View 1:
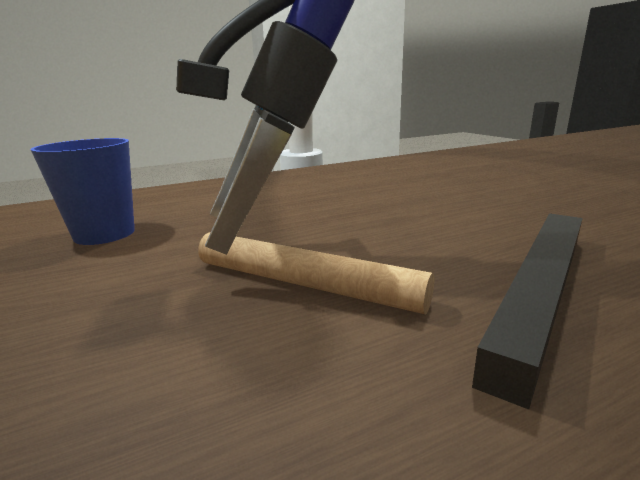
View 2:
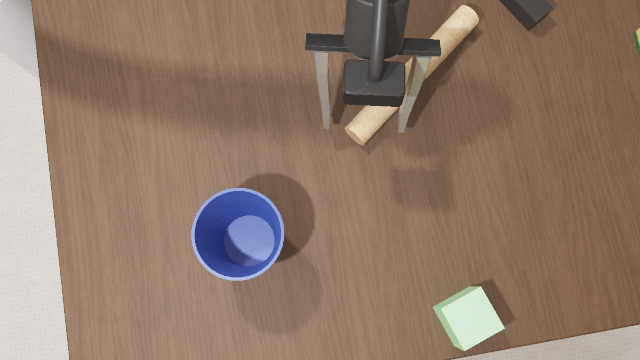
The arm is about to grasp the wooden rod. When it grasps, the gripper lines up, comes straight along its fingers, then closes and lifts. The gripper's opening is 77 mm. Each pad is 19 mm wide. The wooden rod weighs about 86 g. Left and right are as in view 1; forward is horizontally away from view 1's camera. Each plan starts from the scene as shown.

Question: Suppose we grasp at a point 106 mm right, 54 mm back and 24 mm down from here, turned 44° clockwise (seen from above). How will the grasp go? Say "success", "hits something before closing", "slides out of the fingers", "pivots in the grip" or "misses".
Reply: success

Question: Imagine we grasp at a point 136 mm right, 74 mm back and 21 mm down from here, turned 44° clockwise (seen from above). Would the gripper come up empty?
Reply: No.

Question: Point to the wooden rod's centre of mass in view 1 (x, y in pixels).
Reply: [304, 267]

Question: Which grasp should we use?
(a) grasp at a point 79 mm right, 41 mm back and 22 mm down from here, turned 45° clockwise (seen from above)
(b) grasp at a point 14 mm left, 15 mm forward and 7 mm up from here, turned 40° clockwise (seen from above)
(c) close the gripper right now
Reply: (a)

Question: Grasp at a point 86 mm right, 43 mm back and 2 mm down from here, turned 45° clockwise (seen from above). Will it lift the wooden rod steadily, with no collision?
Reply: No.

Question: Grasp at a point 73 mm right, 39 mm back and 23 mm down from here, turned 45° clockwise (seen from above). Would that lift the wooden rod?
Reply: Yes
